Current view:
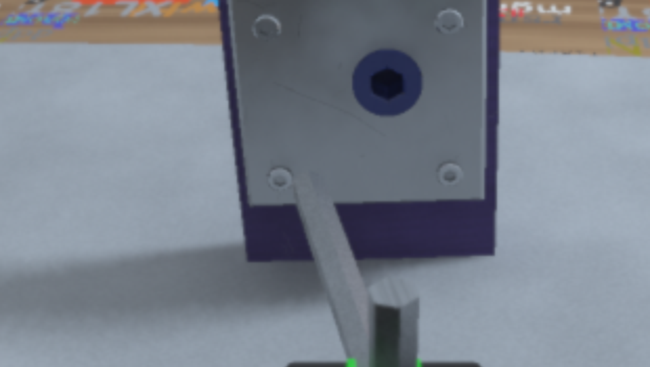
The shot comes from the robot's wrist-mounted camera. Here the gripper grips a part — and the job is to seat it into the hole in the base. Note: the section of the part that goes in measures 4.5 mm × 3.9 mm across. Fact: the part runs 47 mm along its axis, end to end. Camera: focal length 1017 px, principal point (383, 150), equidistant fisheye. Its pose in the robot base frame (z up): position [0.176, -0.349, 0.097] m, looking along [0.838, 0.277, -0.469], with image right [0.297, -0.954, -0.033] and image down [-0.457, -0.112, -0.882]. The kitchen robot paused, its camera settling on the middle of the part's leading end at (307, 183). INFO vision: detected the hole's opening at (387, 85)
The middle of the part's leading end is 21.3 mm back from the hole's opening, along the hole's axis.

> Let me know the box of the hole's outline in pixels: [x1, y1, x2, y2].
[371, 69, 403, 100]

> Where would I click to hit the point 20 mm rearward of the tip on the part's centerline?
(339, 273)

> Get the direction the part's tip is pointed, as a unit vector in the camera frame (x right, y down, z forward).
[-0.24, -0.48, 0.84]

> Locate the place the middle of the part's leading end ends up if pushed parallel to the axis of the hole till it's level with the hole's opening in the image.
(317, 111)

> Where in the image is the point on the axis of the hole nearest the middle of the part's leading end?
(388, 154)

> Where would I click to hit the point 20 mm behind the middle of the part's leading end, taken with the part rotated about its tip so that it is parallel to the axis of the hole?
(296, 272)

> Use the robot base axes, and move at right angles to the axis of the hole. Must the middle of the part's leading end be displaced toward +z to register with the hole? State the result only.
yes

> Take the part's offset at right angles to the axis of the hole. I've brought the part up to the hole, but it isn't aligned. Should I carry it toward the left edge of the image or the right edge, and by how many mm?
The right edge, 10 mm

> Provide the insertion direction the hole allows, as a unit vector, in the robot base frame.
[0.95, 0.30, 0.00]

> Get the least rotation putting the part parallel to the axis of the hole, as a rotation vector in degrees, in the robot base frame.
[-1, 2, -14]

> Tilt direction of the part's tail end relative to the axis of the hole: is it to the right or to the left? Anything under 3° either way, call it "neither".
right

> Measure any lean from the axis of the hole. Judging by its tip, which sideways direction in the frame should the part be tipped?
Right

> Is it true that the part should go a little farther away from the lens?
No

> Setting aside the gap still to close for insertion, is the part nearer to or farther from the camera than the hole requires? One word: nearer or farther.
farther

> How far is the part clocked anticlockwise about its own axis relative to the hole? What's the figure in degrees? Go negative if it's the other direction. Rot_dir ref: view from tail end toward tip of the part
-2
